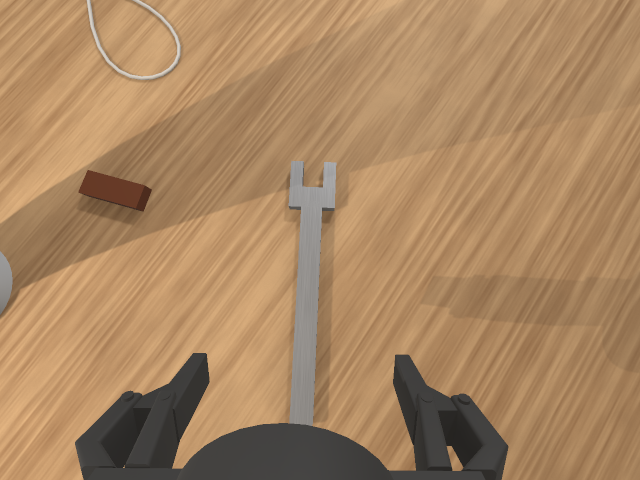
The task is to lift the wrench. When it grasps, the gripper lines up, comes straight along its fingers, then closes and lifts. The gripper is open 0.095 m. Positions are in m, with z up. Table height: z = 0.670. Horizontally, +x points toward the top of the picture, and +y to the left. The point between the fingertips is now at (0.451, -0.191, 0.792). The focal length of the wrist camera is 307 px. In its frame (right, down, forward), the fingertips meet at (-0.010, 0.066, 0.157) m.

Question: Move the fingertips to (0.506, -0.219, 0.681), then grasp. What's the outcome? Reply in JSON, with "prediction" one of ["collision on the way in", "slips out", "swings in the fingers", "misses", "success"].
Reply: {"prediction": "success"}

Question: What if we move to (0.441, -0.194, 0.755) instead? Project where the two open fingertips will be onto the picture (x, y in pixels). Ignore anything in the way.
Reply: (232, 369) and (384, 370)

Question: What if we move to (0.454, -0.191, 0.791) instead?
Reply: (209, 360) and (393, 361)

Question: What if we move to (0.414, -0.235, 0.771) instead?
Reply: (296, 428) and (466, 430)

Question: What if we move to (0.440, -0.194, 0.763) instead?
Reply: (229, 374) and (388, 375)
